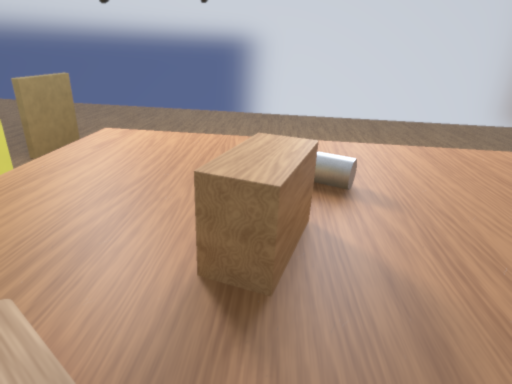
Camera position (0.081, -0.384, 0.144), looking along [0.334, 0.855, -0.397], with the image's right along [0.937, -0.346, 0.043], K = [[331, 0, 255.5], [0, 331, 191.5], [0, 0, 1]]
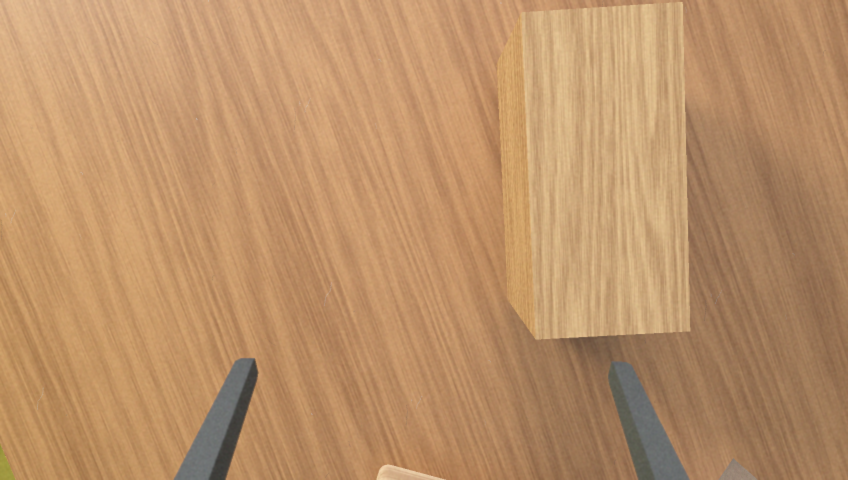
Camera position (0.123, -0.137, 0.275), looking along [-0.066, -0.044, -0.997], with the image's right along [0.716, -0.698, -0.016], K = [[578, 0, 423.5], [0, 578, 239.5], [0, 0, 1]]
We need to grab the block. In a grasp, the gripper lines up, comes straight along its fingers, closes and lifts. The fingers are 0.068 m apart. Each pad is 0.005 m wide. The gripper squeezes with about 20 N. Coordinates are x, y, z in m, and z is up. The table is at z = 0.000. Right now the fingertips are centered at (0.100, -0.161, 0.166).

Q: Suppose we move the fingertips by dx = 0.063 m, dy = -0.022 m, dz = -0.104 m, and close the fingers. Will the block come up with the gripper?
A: Yes.

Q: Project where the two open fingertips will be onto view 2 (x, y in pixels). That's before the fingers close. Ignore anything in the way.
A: (505, 206) and (691, 208)

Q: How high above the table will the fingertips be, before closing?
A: 0.062 m

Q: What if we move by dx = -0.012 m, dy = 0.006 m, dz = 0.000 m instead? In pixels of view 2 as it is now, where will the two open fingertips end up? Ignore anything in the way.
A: (190, 386) and (540, 390)

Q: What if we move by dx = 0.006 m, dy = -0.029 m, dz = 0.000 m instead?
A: (381, 448) and (733, 452)

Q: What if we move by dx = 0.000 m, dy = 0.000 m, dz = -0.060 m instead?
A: (318, 305) and (547, 307)

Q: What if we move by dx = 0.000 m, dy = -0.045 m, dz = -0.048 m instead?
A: (422, 427) and (667, 430)

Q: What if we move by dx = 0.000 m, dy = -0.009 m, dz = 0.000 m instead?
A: (291, 399) and (642, 403)

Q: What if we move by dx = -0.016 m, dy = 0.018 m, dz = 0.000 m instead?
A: (133, 356) and (483, 360)

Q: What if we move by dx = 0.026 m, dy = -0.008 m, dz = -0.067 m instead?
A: (400, 262) and (622, 264)
